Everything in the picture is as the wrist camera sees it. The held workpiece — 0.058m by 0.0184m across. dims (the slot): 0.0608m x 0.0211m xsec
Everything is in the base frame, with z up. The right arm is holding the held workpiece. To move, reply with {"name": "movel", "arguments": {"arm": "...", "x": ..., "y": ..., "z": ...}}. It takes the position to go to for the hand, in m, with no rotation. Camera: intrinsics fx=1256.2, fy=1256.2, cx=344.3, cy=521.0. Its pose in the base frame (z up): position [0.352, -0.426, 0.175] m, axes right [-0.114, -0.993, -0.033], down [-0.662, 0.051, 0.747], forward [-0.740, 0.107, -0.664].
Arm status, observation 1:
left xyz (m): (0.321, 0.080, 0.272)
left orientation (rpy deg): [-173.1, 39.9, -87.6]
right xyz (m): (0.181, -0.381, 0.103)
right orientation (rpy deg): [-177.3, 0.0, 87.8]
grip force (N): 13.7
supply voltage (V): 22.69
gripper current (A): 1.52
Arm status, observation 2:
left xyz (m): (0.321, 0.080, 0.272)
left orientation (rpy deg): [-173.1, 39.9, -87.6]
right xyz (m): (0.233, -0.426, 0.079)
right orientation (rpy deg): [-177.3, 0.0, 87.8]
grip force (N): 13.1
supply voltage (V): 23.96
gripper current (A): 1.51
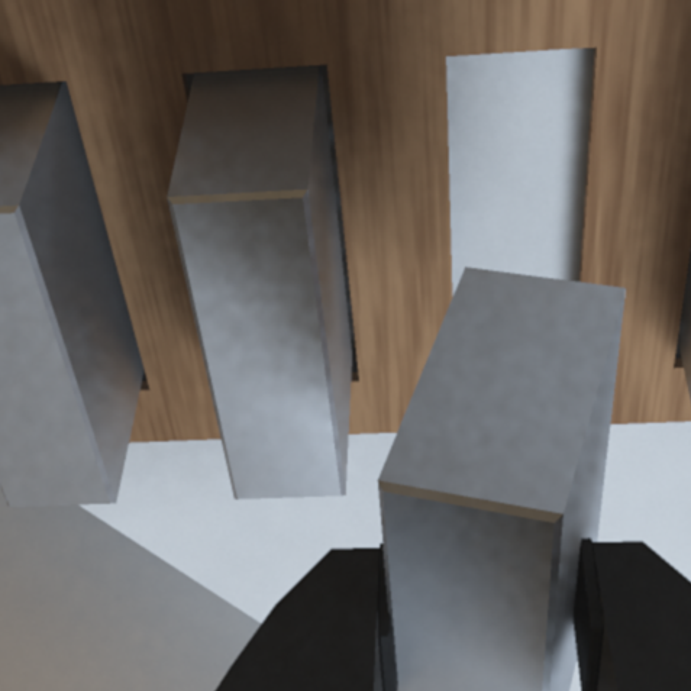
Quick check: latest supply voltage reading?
23.96 V
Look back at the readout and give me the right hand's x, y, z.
(0.233, -0.426, 0.079)
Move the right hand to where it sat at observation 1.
{"name": "movel", "arguments": {"arm": "right", "x": 0.181, "y": -0.381, "z": 0.103}}
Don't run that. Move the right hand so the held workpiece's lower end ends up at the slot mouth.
{"name": "movel", "arguments": {"arm": "right", "x": 0.231, "y": -0.427, "z": 0.028}}
